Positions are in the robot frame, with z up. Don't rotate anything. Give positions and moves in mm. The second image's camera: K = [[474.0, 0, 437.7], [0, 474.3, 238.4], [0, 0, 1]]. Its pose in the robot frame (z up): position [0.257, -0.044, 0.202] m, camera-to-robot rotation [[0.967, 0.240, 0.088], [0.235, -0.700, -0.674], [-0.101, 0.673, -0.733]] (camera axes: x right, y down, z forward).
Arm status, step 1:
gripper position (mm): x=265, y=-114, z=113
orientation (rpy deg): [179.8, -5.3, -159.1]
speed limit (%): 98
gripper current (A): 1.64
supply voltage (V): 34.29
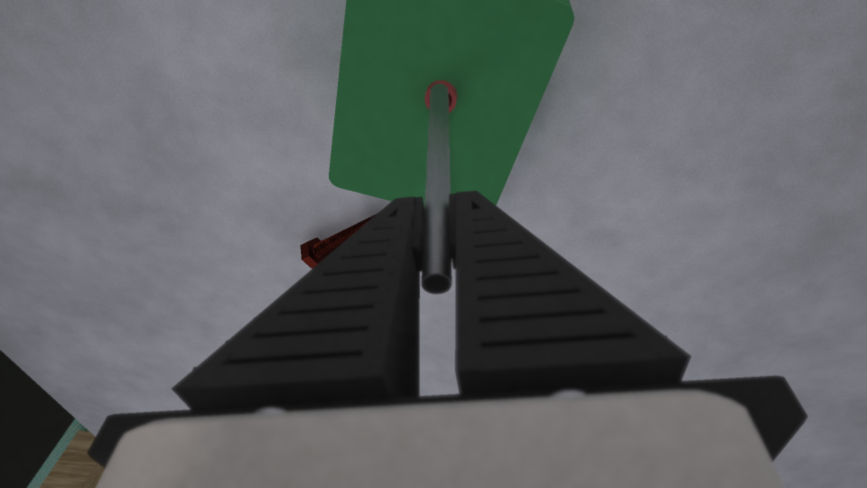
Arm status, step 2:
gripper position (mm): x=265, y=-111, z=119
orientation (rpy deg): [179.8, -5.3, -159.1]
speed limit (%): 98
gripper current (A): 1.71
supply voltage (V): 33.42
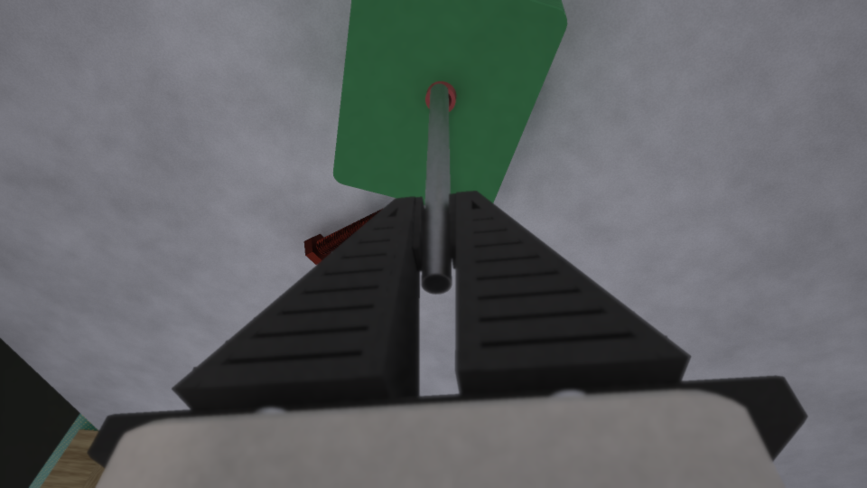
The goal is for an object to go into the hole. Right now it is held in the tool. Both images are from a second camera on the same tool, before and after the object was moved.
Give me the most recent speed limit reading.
98%

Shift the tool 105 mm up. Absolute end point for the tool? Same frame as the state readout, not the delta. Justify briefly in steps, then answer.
Now at x=265, y=-111, z=119
Move by x=0, y=0, z=105
x: 265 + 0 = 265
y: -111 + 0 = -111
z: 119 + 105 = 224
So: x=265, y=-111, z=224
